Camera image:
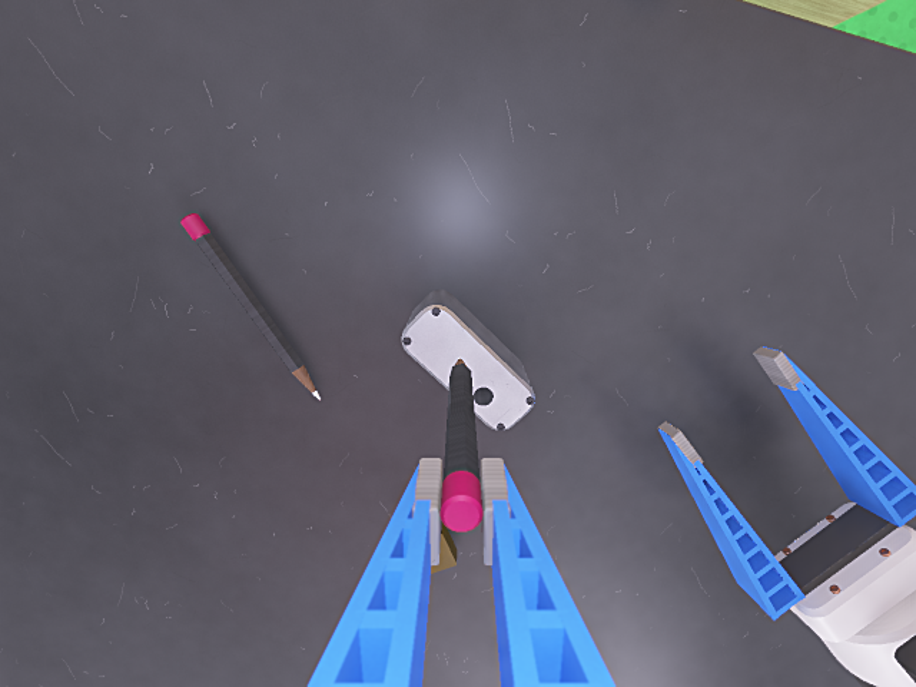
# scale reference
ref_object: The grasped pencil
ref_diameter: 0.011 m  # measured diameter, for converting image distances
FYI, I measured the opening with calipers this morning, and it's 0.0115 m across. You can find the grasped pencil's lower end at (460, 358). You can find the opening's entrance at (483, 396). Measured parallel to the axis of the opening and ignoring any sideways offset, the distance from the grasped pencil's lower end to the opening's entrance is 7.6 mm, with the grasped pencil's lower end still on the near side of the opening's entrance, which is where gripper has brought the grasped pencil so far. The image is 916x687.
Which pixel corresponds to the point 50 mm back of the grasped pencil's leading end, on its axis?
(460, 392)
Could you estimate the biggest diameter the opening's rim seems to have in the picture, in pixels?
20 px
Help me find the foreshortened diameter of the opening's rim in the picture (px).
19 px
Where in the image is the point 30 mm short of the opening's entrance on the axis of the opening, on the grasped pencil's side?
(486, 419)
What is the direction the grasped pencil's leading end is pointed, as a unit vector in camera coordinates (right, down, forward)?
[-0.01, -0.28, 0.96]
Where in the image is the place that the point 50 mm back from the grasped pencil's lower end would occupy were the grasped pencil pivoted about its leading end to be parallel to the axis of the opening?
(460, 393)
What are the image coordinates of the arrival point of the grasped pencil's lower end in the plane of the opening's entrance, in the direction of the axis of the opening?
(460, 353)
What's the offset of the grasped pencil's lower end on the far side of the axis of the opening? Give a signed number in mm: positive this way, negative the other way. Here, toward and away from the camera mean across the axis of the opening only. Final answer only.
-26.0
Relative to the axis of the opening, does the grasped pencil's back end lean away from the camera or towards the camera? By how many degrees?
0°
